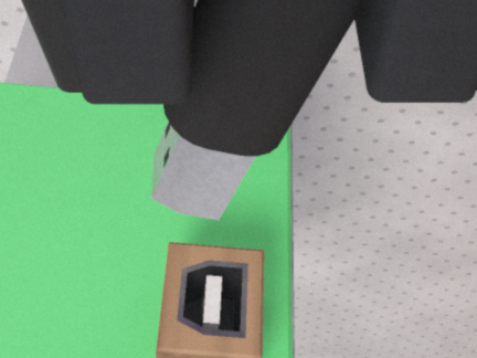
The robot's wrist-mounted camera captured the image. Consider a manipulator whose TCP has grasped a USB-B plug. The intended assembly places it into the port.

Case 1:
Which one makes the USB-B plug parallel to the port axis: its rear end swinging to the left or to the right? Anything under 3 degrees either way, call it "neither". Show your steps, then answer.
Tip at (184, 182)
20 mm back along its center line: (250, 52)
If it were straight, that would be at (194, 68)
The difference has a component of 53.7 px to the right
At about 11.25 px/mm, that's 53.7 / 11.25 = 4.8 mm
Its rear end leans asin(4.8 / 20) = 14° that way, so its tip points to the left
So: left

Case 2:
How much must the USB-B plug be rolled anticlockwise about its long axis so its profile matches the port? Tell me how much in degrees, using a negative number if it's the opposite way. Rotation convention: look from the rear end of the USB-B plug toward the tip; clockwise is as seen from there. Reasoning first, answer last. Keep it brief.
Across its tip, its midline runs from (151, 176) to (217, 188)
Matched to the port, that would run from (151, 175) to (217, 190)
So it's rolled about 3° anticlockwise
So: -3

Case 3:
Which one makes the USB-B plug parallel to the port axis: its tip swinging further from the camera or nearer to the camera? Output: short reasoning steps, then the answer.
Tip at (184, 182)
20 mm back along its center line: (250, 52)
If it were straight, that would be at (194, 68)
The difference has a component of 29.4 px further from the camera
At about 8.93 px/mm, that's 29.4 / 8.93 = 3.3 mm
Its rear end leans asin(3.3 / 20) = 9° that way, so its tip points nearer to the camera
So: further

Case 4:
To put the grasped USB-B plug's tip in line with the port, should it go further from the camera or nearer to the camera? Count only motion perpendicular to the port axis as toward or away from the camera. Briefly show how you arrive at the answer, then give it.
Tip at (184, 182), port at (213, 296)
Gap along the axis ≈ 32.8 mm
Pushed straight in, it lands at (174, 300)
Its miss has a component of 8.7 px nearer to the camera
Scale that way ≈ 7.41 px/mm
Offset = 8.7 / 7.41 = 1.2 mm
So: further

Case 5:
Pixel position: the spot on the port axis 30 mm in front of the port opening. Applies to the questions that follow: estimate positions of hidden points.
(232, 192)

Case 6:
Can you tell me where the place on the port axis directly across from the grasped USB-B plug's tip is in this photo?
(234, 179)
